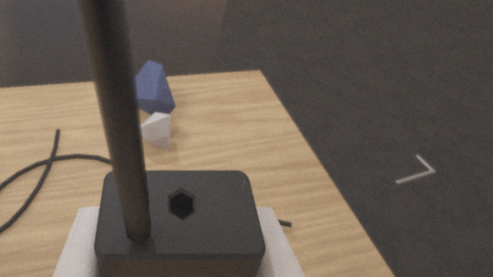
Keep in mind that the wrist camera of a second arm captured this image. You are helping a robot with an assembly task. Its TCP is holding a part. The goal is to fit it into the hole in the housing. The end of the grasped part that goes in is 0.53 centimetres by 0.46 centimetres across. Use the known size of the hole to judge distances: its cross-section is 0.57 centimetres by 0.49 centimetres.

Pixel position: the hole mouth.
[182, 203]
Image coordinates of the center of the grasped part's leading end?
[139, 230]
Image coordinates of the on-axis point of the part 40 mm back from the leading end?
[115, 81]
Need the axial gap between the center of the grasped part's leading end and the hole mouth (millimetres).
1 mm
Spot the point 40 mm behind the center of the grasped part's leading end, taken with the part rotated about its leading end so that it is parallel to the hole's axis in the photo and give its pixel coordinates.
[129, 79]
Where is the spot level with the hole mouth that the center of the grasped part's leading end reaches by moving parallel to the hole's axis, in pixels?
[139, 233]
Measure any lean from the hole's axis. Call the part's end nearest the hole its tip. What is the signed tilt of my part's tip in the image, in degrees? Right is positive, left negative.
3°
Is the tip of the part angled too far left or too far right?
Too far right
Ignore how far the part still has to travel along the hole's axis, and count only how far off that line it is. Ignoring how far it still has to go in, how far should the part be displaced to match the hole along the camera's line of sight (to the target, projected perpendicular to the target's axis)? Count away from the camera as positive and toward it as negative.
+6 mm
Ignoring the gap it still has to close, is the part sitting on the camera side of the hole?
Yes
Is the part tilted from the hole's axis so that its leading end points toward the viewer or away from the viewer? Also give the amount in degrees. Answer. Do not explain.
0°
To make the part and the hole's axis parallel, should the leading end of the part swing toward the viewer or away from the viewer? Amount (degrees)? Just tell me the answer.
0°
